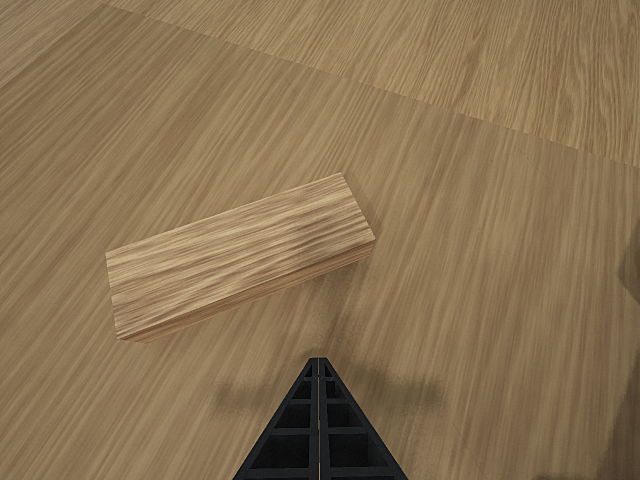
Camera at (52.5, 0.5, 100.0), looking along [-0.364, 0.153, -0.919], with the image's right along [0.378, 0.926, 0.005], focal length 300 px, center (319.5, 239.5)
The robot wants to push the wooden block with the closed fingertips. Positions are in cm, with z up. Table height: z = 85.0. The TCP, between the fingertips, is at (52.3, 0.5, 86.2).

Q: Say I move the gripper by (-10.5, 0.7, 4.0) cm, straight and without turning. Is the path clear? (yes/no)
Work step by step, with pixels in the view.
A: Path of the gripper's tip: (318, 363) to (242, 114)
Height above the table: 1.2 cm to 5.2 cm
Nothing is in the way.
Answer: yes
